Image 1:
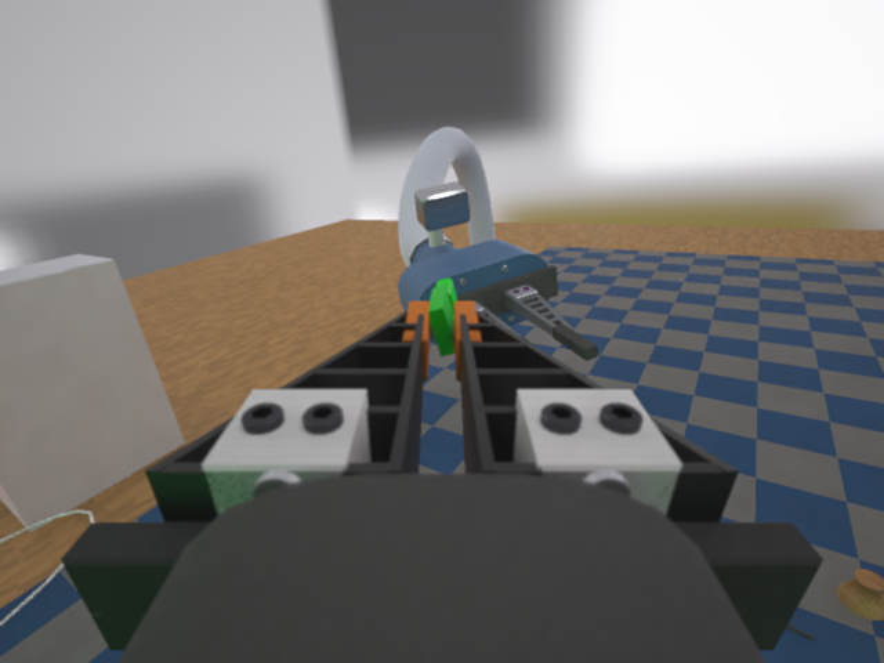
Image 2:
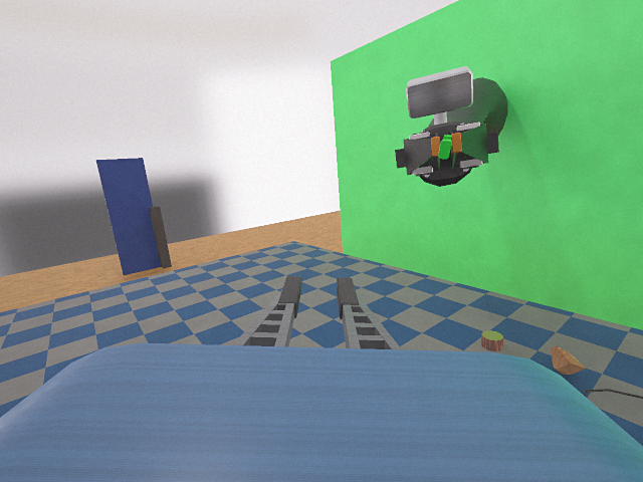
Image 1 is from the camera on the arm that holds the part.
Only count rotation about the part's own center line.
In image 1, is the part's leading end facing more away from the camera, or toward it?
Away
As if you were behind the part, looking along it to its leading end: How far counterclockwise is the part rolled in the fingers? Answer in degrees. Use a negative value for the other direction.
16
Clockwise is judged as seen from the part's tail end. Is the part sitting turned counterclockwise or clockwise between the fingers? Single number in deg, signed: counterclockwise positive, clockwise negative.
16
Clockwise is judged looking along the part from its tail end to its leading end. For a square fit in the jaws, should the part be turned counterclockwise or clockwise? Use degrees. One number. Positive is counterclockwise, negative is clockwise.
-16
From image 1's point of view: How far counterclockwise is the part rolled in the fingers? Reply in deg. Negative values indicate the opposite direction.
16
